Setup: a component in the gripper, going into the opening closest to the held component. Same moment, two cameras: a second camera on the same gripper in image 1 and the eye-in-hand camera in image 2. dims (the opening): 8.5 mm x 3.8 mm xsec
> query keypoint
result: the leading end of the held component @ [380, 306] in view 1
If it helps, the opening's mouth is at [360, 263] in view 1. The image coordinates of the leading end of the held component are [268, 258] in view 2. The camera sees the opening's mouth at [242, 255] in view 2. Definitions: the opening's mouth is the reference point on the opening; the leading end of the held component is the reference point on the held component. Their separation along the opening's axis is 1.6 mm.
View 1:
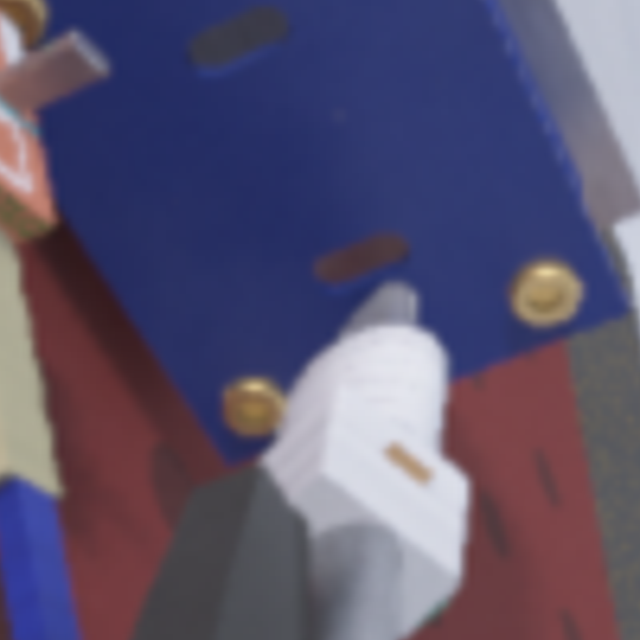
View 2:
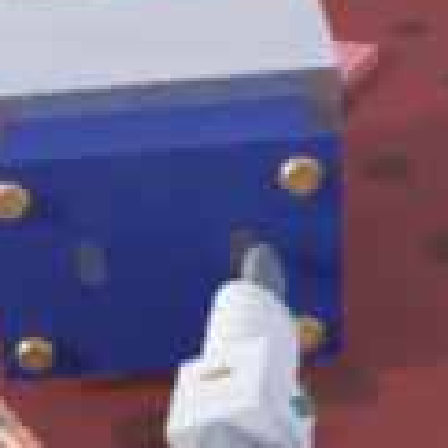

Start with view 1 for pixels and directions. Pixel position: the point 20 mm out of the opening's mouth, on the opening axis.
[356, 409]
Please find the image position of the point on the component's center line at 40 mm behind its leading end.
[334, 560]
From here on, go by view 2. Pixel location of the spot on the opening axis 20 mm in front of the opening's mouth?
[253, 335]
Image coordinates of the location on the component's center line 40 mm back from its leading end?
[239, 440]
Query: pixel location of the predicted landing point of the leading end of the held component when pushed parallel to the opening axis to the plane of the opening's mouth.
[267, 252]
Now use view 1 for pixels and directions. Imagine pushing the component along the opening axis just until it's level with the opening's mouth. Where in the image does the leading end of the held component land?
[380, 295]
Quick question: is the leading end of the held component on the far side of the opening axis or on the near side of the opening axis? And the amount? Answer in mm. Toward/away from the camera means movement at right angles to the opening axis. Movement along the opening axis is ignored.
far side, 3 mm
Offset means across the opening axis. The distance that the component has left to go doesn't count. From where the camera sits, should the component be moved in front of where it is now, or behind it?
in front
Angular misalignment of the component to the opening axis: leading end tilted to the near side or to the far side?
far side
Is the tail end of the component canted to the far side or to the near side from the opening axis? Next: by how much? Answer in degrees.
near side, 9°
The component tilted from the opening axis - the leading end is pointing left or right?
right
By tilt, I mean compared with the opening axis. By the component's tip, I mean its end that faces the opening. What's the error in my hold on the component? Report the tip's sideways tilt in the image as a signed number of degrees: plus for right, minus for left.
4°
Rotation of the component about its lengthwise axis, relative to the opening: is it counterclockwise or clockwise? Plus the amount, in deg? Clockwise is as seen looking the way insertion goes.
counterclockwise, 24°
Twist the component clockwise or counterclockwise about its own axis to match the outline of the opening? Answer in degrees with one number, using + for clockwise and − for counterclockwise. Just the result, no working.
24
